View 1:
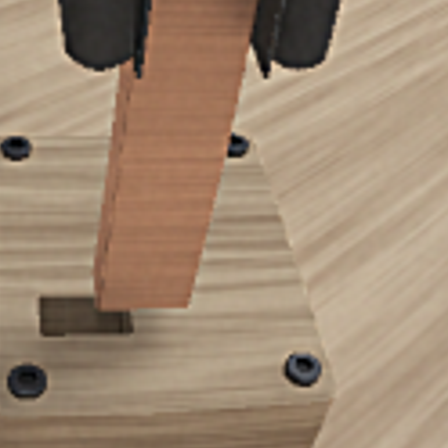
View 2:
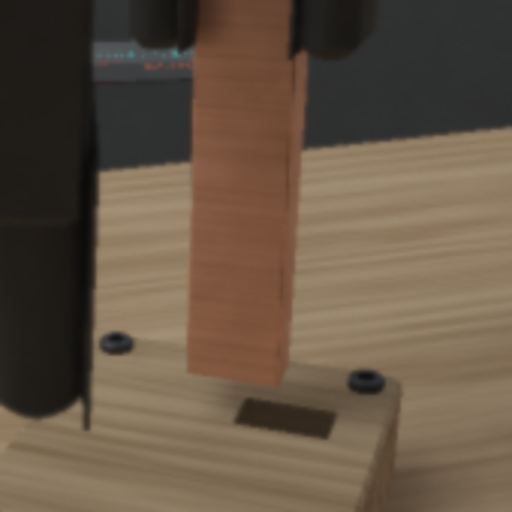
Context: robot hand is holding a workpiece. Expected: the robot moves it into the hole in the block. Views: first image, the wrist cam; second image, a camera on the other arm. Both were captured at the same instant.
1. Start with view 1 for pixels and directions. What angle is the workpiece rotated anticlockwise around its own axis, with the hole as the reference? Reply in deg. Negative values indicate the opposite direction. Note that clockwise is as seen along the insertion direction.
0.0
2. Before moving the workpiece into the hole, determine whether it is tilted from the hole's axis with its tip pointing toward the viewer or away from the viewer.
Away
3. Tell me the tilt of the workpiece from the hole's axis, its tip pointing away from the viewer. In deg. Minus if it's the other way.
3.2
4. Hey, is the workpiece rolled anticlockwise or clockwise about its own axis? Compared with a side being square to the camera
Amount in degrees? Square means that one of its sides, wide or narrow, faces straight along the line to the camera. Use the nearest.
15.2 deg anticlockwise
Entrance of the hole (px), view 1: (85, 314)
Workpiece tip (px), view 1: (140, 288)
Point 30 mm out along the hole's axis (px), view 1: (100, 177)
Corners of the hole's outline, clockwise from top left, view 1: (37, 295), (128, 293), (134, 334), (40, 336)
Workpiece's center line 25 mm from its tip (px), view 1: (161, 176)
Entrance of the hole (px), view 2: (285, 418)
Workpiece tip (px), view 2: (237, 369)
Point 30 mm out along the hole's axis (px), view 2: (295, 241)
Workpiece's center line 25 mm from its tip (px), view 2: (244, 217)
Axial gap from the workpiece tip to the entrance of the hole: 6.9 mm
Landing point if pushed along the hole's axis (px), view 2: (236, 407)
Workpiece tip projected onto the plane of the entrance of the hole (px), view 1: (135, 316)
